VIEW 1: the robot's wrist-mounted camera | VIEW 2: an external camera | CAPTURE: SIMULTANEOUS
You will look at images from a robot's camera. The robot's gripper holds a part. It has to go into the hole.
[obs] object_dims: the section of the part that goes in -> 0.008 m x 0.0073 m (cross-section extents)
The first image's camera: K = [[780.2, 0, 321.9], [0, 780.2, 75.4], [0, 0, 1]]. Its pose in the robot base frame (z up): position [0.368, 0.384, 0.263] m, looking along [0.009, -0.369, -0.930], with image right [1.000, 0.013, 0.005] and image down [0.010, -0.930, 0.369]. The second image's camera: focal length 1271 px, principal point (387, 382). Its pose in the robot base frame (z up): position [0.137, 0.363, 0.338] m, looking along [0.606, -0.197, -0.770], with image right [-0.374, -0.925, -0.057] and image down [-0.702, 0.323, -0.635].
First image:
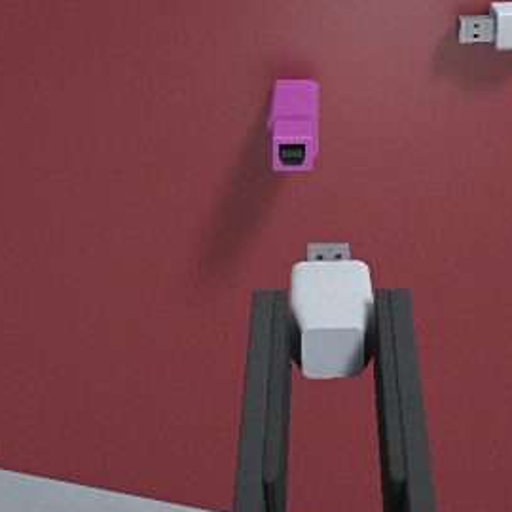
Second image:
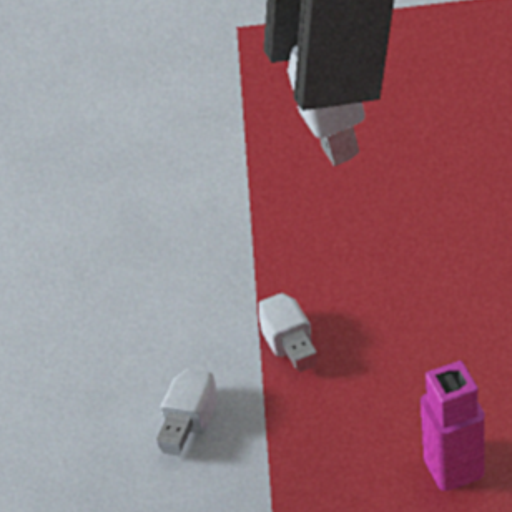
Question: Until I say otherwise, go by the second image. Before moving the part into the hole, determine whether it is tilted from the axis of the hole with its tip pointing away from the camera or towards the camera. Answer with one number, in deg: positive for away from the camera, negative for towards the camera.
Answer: +2

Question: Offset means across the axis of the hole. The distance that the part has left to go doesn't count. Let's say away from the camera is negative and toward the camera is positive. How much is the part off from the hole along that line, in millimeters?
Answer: -1.6 mm

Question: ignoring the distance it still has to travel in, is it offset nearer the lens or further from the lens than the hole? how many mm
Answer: further from the lens, 1.6 mm

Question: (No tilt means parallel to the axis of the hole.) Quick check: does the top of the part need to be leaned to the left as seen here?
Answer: No.

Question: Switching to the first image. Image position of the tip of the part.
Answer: (328, 259)

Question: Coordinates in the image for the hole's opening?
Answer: (292, 155)

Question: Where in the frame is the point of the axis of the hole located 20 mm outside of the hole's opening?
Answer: (289, 186)

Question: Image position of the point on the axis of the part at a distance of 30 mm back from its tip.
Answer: (332, 351)

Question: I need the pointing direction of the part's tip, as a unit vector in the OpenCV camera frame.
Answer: [-0.02, -0.26, 0.97]

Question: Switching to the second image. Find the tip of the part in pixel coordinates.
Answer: (342, 152)

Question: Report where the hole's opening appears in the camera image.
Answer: (451, 380)

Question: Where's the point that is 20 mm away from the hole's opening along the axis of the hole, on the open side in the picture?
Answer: (450, 336)

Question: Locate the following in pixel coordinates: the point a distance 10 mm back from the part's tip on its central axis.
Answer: (334, 121)

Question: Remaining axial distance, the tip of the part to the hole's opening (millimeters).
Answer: 89.4 mm

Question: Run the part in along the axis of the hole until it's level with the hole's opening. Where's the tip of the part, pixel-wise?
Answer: (367, 382)

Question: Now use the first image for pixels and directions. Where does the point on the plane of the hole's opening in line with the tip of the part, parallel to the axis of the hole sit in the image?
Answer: (324, 87)
